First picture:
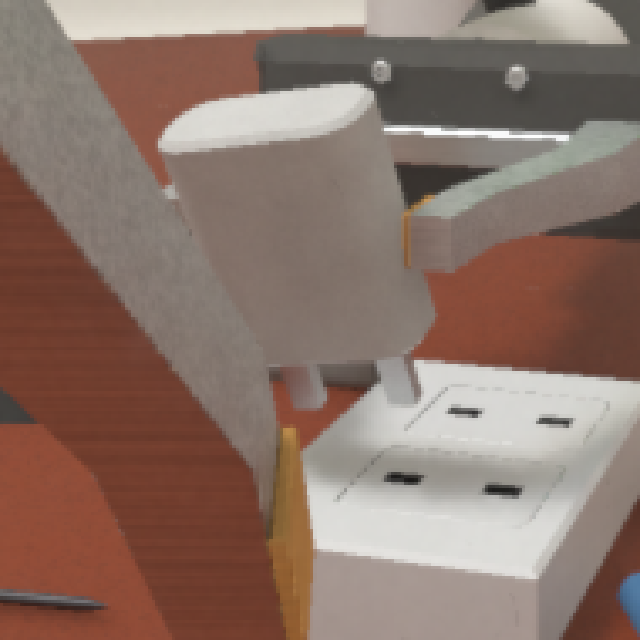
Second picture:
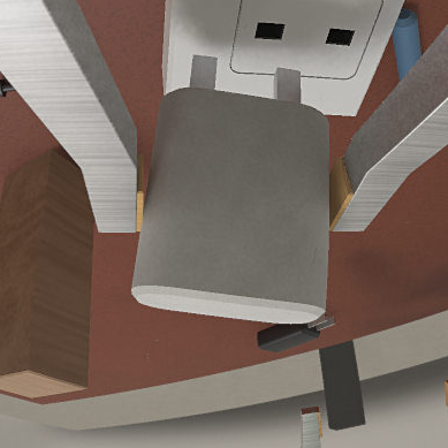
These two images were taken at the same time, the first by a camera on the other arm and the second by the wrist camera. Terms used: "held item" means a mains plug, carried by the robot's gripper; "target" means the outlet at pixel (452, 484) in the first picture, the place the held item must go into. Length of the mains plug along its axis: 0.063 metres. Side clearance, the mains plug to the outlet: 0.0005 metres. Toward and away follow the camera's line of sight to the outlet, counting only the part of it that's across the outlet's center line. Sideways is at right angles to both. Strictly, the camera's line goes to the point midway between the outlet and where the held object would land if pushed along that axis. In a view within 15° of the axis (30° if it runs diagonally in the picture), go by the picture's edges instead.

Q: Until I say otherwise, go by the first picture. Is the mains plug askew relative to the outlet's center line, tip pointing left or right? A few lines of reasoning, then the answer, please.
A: Tip at (358, 403)
50 mm back along its center line: (285, 180)
If it were straight, that would be at (346, 158)
The difference has a component of 59.8 px left
At about 5.25 px/mm, that's 59.8 / 5.25 = 11.4 mm
Its rear end leans asin(11.4 / 50) = 13° that way, so its tip points right
=> right

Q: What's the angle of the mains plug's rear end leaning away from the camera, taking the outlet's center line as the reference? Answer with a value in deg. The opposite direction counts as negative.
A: -10

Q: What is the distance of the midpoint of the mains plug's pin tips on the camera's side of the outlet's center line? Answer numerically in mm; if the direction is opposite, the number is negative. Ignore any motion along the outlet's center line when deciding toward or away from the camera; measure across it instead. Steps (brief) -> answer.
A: The first picture: tip at (358, 403), outlet at (452, 484)
The second picture: tip at (246, 65), outlet at (305, 33)
Let g be the gap along the axis, d the offset away from the first picture's camera, and s the offset to the right in the first picture
s ≈ -19.2 mm
In the first picture it looks 17.2 mm out along the axis: 0.92 g + 0.4 d + 0.01 s = 17.2
In the second picture it looks 2.2 mm out along the axis: 0.64 g - 0.76 d + 0.13 s = 2.2
Solving: g = 15.8 mm, d = 7.1 mm
=> -7.1

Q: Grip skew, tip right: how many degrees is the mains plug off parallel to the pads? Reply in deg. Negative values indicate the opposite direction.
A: 9

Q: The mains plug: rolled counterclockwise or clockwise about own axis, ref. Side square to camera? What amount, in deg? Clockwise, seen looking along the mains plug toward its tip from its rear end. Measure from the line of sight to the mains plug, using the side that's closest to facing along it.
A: 30° clockwise
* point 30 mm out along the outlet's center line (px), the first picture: (450, 347)
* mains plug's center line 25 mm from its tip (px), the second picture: (241, 149)
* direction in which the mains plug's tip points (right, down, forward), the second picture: [0.15, -0.94, 0.32]
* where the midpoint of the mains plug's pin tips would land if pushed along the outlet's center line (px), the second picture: (237, 29)
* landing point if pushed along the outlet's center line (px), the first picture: (362, 473)
